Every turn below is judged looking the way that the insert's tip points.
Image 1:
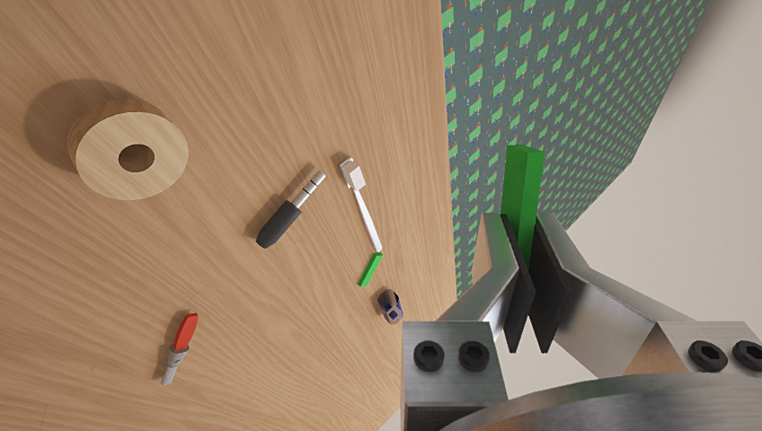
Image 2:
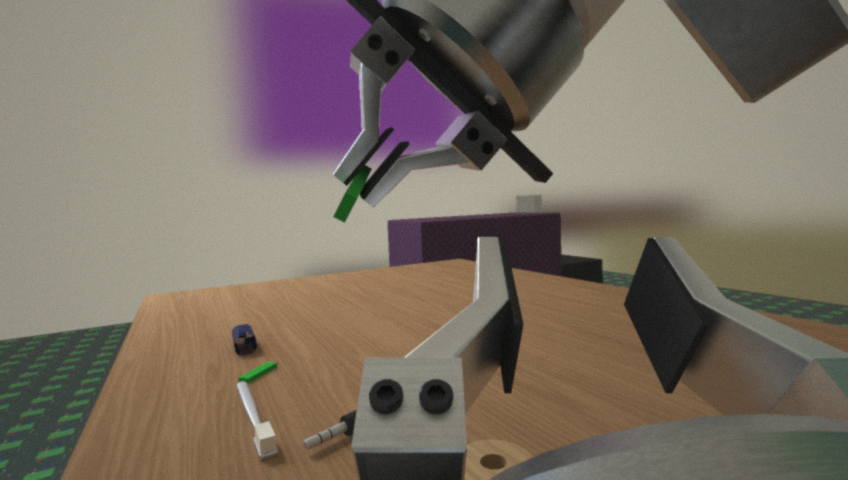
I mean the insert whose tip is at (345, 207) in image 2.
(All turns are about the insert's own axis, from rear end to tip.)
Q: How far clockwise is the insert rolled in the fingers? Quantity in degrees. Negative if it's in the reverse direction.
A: 13
